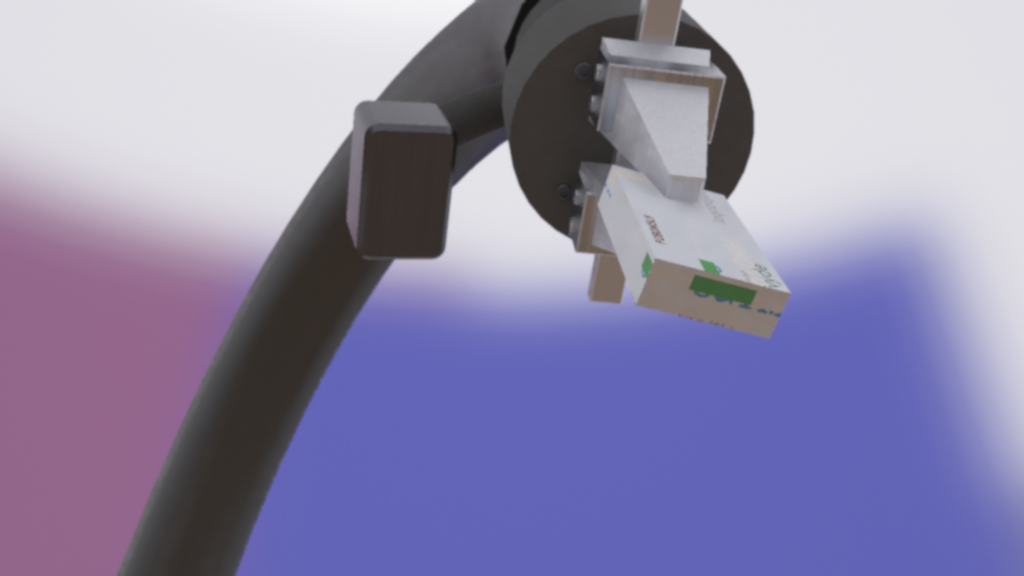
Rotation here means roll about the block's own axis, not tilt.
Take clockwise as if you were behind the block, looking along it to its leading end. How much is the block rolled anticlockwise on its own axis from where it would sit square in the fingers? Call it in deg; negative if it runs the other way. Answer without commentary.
10
